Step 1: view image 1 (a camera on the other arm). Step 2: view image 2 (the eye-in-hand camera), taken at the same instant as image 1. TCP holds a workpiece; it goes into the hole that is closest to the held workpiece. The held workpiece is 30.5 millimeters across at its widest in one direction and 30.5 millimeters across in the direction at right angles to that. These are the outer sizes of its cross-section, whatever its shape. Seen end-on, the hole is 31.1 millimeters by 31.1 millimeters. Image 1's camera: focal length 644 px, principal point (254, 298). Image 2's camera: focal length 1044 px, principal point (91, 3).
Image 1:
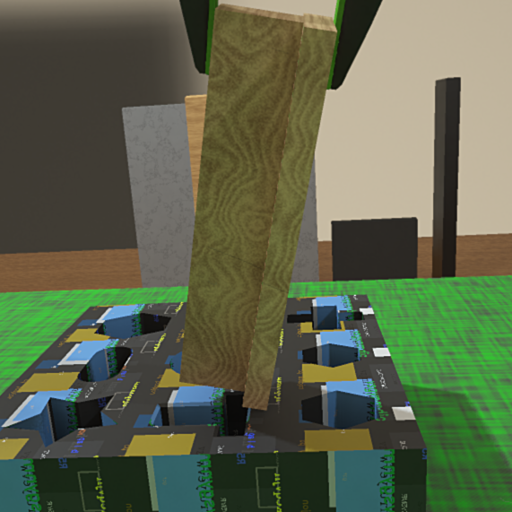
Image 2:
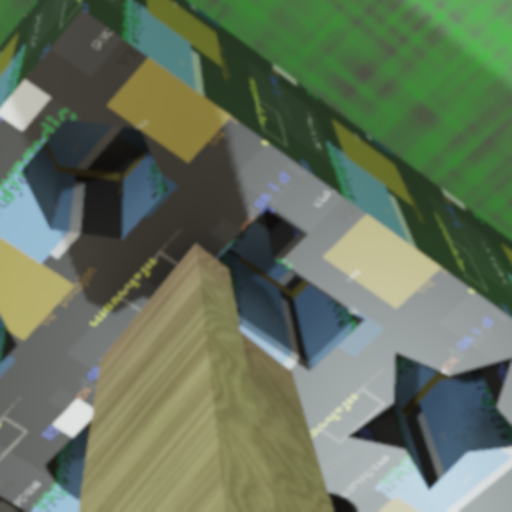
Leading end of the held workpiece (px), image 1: (225, 375)
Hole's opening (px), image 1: (201, 412)
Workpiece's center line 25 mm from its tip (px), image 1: (234, 315)
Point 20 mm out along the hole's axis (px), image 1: (196, 357)
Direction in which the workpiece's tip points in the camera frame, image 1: [-0.13, 0.86, 0.50]
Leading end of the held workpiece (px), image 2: (208, 350)
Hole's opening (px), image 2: (275, 304)
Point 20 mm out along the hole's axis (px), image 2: (289, 372)
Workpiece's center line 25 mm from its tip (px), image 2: (214, 407)
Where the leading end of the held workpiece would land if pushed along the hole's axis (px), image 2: (205, 325)
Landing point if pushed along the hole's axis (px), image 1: (227, 395)
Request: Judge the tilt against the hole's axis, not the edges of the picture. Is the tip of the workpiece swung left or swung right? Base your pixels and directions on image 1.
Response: It's swung left.
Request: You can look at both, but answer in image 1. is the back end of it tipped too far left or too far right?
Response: right
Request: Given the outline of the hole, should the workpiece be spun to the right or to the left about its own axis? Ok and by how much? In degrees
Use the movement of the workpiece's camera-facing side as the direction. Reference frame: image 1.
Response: 0°
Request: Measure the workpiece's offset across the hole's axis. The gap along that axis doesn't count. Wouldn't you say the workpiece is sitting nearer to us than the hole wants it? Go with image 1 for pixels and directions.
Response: No
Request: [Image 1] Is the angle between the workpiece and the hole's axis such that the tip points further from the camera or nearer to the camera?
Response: Further
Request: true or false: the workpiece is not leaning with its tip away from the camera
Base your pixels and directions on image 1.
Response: false
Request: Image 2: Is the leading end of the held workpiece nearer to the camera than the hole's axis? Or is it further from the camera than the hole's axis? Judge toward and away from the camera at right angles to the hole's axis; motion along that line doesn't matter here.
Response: Further
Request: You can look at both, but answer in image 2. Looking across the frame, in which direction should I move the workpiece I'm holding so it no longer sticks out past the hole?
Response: To the right.
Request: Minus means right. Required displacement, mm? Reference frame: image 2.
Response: -14.6 mm
